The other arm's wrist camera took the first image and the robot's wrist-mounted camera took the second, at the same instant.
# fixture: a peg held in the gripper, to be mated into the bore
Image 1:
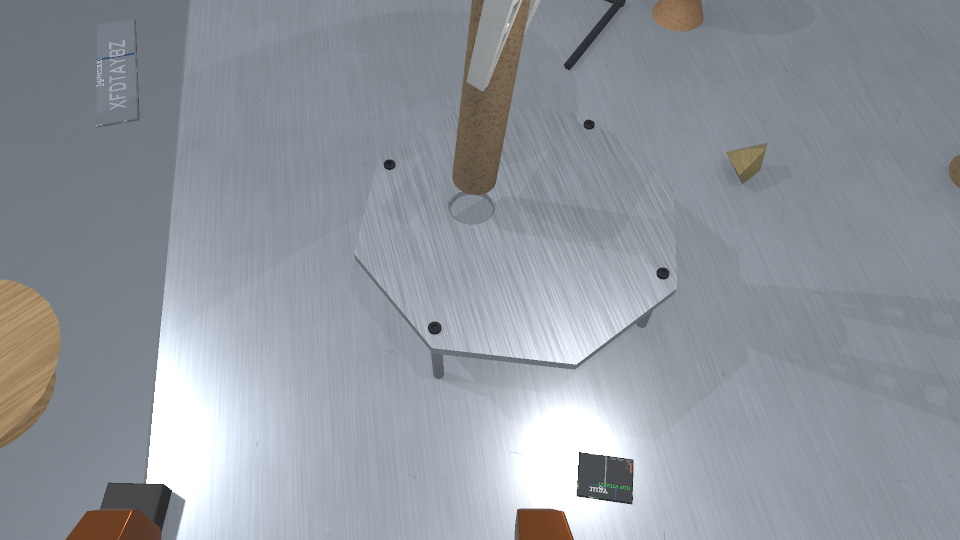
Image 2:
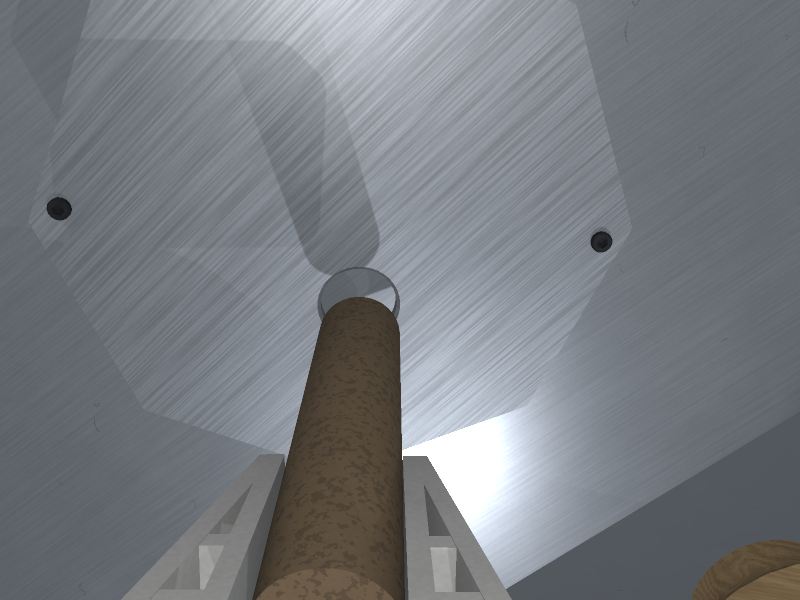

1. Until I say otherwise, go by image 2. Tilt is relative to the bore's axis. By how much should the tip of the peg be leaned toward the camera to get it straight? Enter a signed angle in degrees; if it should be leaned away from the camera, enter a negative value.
4°

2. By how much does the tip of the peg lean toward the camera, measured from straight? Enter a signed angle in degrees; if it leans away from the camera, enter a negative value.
-4°

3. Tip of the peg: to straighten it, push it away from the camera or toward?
Toward

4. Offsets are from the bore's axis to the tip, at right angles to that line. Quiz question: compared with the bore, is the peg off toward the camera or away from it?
Toward it

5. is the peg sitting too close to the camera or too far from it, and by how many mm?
too close to the camera, 1 mm

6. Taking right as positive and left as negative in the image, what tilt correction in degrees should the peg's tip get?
-4°

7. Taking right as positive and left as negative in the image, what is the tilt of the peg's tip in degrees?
4°
